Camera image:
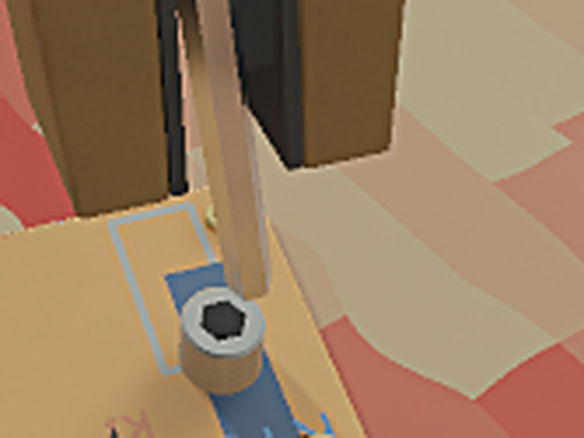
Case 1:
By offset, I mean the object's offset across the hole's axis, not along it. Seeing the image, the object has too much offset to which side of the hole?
The right
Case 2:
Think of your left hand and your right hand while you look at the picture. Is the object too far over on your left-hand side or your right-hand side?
It's too far over on the right-hand side.
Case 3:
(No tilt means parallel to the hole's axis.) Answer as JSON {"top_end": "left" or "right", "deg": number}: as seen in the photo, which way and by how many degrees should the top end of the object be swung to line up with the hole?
{"top_end": "right", "deg": 6}
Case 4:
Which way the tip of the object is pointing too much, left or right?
It points too much to the right.
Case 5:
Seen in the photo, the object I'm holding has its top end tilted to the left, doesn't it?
Yes
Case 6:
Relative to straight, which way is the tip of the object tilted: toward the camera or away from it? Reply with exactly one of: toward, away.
away
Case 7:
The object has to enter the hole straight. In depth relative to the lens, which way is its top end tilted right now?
Toward the lens
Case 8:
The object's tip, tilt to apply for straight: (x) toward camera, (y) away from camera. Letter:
x
